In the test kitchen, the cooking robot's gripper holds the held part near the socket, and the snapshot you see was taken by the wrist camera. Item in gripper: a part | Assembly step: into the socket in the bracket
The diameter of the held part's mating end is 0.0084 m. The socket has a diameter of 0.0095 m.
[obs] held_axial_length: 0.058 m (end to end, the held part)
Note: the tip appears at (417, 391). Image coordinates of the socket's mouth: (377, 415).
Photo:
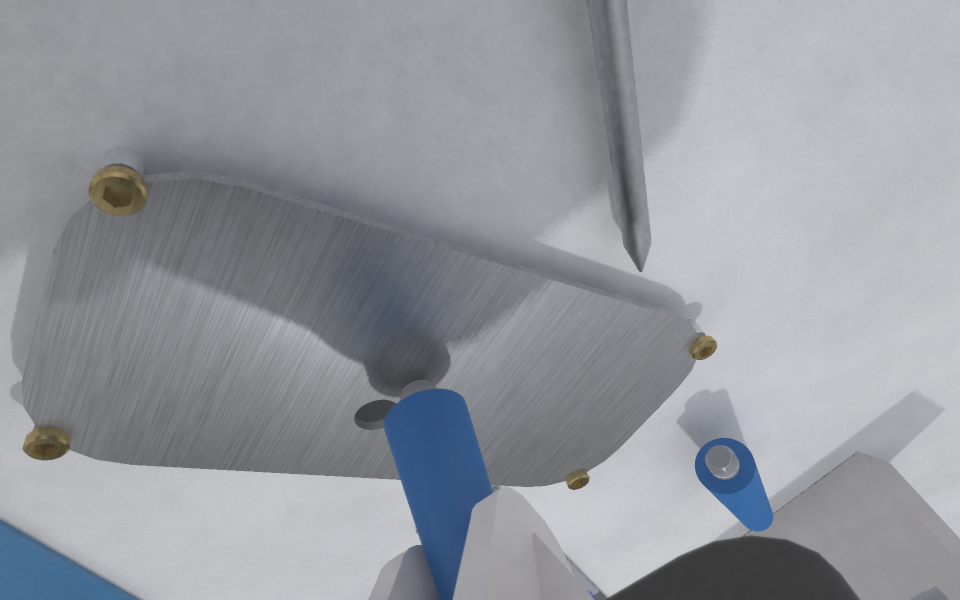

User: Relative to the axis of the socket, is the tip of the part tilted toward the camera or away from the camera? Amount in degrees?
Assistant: 0 degrees

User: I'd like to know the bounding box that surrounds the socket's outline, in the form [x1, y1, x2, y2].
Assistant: [354, 399, 399, 429]

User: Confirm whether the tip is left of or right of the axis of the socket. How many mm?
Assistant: Right, 9.1 mm

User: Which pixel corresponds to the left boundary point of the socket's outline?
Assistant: (354, 421)

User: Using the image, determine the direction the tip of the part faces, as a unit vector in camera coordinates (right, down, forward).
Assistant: [-0.31, -0.65, 0.70]

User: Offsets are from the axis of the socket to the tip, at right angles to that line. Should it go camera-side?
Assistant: No.

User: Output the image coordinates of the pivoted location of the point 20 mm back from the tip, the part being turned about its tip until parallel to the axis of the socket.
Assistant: (443, 474)

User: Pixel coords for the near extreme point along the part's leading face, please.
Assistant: (415, 381)

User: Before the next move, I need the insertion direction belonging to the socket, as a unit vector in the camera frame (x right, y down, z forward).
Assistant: [-0.31, -0.65, 0.70]

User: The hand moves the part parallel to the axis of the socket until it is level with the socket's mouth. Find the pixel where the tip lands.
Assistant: (415, 384)

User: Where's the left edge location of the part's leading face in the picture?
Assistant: (402, 395)
